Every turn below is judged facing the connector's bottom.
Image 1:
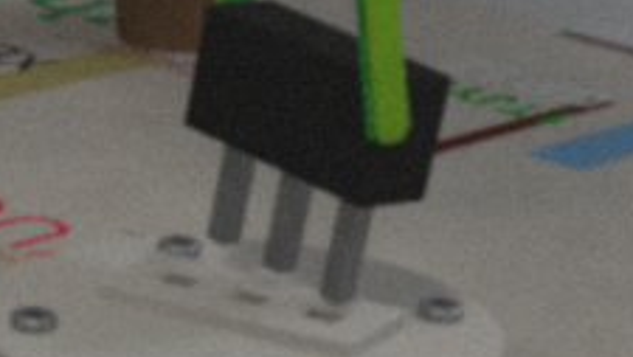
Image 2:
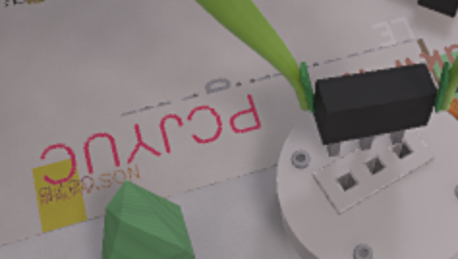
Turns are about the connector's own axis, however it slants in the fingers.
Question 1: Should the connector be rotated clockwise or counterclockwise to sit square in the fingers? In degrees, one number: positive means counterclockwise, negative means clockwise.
17.4

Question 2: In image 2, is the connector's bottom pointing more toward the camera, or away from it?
away
